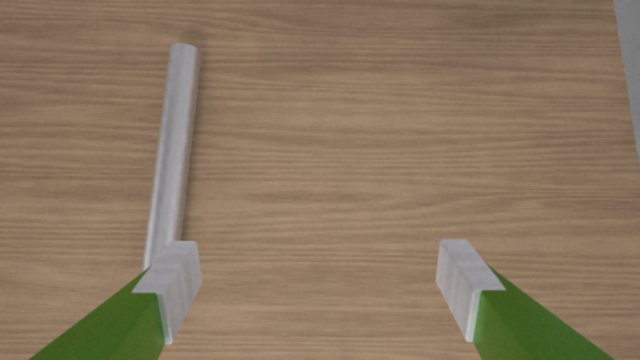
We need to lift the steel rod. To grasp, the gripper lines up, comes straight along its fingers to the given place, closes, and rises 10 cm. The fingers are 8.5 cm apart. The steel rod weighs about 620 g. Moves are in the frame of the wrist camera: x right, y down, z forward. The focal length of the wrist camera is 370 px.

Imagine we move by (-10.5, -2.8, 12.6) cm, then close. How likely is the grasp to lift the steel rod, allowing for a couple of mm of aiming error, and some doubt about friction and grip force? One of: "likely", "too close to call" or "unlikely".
likely
